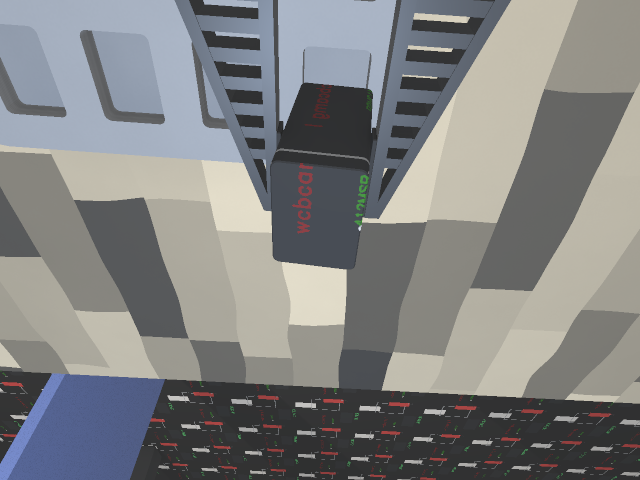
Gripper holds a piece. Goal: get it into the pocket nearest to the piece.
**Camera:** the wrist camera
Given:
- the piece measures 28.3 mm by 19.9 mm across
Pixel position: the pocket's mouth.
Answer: (334, 95)
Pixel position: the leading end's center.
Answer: (333, 133)
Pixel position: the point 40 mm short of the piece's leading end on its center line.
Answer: (316, 217)
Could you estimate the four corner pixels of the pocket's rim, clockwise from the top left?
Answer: (303, 45), (372, 50), (361, 138), (301, 134)
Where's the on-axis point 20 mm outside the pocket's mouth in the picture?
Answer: (332, 124)
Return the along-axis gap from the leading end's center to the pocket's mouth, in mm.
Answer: 19.5 mm
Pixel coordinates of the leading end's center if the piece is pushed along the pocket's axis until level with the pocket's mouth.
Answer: (334, 104)
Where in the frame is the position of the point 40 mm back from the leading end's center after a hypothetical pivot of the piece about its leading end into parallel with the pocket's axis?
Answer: (328, 219)
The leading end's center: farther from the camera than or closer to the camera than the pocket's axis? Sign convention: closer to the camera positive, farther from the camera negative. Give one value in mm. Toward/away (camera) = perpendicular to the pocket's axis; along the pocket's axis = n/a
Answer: -3.0
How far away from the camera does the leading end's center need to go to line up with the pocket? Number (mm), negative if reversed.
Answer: -3.0
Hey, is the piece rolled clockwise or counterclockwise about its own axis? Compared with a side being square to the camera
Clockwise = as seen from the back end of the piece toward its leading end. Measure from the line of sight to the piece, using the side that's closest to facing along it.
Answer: Counterclockwise
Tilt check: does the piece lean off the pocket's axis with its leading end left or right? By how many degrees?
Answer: Right, 4°
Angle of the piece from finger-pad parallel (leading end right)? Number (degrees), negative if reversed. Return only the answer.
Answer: 4
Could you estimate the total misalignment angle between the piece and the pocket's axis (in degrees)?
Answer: 4°
